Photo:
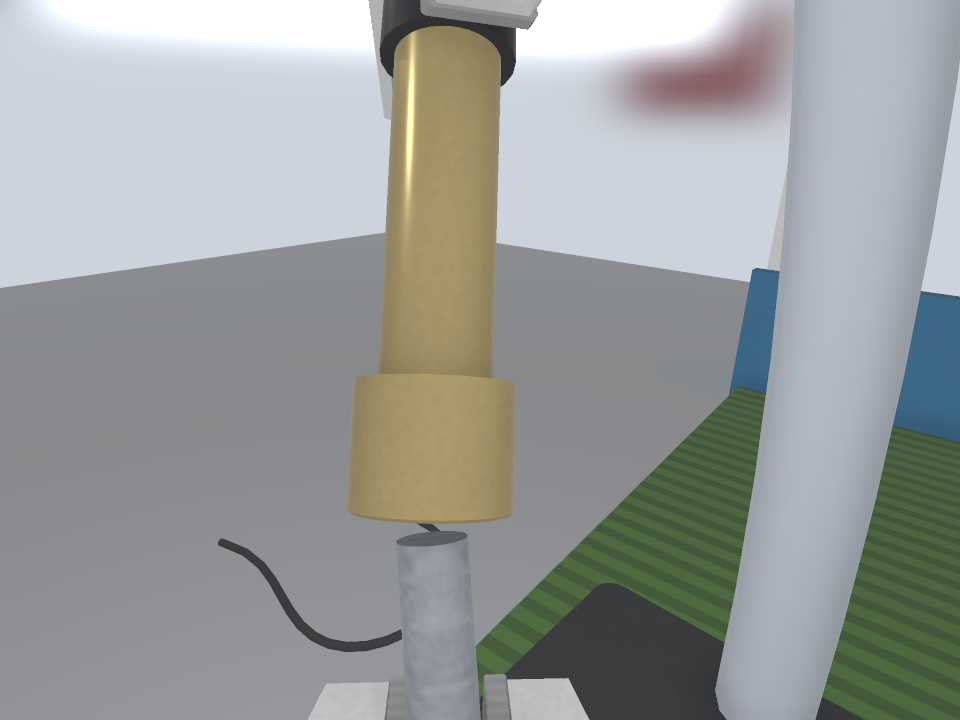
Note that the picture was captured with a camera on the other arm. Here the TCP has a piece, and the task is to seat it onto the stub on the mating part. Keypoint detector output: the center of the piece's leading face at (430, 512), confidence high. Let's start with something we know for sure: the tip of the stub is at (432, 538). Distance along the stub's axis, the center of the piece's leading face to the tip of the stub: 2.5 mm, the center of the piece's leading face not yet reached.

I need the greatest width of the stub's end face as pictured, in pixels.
72

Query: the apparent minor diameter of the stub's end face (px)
14

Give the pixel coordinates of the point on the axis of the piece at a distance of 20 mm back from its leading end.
(438, 307)

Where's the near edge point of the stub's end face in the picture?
(432, 545)

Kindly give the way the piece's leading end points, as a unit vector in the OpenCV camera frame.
[-0.03, 0.99, -0.13]

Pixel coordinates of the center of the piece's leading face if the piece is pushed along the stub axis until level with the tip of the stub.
(432, 538)

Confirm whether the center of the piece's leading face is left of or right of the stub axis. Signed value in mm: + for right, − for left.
0.0

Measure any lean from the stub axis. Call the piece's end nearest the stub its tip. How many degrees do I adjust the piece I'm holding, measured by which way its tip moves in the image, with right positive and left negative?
6°

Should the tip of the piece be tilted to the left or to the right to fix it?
The tip should be tilted to the right.

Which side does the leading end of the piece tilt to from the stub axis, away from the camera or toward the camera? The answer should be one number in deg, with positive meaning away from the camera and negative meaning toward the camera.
-2

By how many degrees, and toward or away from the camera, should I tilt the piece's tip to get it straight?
2 degrees, away from the camera.
